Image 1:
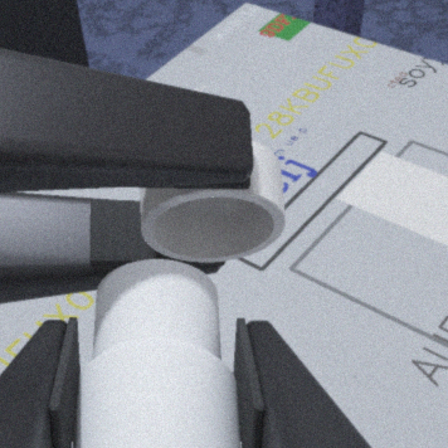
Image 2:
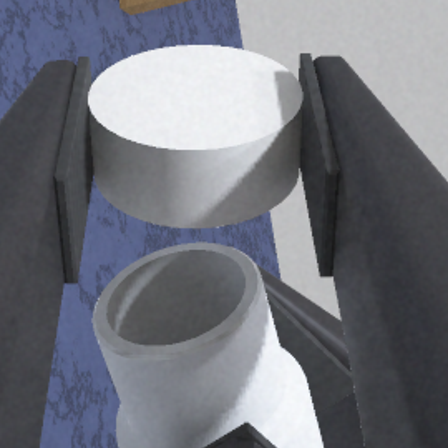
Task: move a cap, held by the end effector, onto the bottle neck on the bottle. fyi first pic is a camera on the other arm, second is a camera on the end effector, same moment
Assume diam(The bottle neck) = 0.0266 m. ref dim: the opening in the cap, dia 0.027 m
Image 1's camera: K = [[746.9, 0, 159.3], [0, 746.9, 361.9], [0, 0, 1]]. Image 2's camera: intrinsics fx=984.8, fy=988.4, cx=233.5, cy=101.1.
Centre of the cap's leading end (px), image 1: (212, 229)
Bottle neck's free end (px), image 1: (157, 297)
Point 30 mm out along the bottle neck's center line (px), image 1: (157, 197)
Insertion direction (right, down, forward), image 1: [0.00, 0.85, -0.53]
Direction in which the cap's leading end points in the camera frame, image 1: [0.02, 0.94, -0.33]
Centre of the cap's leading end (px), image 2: (197, 167)
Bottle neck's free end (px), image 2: (175, 294)
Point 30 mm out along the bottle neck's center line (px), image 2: (122, 126)
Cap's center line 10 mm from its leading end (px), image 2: (196, 112)
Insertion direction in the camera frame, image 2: [0.22, 0.86, 0.46]
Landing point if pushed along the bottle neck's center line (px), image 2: (217, 239)
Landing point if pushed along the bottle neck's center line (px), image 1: (215, 279)

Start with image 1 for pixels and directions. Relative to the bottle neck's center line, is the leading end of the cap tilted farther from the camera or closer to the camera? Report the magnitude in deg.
Farther, 13°

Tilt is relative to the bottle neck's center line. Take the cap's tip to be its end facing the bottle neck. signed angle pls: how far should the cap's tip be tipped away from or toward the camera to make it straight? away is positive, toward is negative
-13°

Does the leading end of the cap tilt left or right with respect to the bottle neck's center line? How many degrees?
Right, 1°

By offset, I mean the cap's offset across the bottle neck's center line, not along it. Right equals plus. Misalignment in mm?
13 mm

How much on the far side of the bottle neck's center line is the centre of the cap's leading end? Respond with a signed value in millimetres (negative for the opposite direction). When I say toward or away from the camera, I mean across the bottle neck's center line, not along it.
-6

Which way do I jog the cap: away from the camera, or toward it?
away

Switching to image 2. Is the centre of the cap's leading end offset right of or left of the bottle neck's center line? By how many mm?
Right, 9 mm

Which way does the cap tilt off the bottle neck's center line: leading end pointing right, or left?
Left

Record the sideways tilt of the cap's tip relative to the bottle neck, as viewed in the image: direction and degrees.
Left, 12°
